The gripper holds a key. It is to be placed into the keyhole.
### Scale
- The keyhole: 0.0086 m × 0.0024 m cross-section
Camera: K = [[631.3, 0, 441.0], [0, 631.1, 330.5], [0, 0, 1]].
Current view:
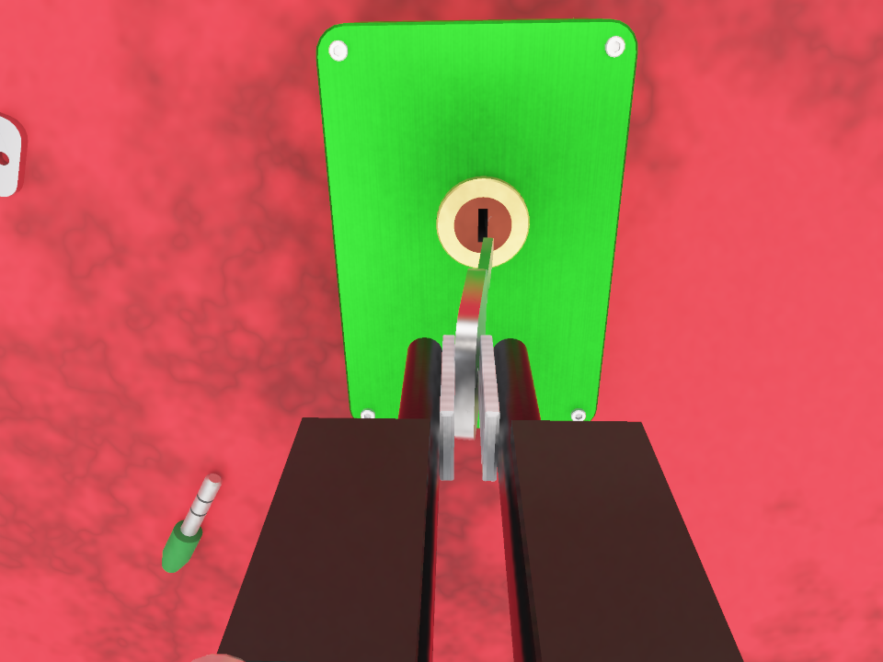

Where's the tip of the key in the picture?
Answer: [488, 249]
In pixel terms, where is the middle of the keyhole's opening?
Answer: [482, 225]
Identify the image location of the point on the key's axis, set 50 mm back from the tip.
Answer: [467, 380]
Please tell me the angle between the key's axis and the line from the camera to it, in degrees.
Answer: 25.0°
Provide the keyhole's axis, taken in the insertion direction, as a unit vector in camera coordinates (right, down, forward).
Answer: [0.02, -0.45, 0.89]
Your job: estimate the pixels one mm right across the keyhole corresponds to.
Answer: 4.1
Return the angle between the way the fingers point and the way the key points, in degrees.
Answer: 7.4°
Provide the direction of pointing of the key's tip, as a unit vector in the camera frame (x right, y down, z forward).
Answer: [0.13, -0.53, 0.84]
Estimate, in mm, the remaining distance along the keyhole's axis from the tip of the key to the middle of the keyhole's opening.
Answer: 14.8 mm
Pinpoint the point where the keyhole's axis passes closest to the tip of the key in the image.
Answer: [485, 245]
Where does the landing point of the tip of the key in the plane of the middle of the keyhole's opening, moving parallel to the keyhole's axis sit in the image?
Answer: [486, 229]
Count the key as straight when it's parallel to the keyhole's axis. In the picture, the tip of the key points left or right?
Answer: right
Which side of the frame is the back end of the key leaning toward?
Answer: Left
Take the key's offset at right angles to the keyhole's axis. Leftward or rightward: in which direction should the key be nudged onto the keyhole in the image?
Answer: Leftward
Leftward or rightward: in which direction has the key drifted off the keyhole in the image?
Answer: Rightward
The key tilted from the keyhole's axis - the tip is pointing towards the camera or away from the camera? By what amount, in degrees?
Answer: towards, 4.5°
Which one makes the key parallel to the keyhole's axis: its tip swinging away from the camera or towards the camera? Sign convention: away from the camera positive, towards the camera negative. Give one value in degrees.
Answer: 4.5
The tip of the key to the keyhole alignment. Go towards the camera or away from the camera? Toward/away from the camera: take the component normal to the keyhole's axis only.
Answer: towards
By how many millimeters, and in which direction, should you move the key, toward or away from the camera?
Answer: 1.1 mm toward the camera
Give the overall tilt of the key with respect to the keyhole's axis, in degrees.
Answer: 8.4°
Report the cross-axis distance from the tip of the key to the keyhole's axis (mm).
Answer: 1.3 mm
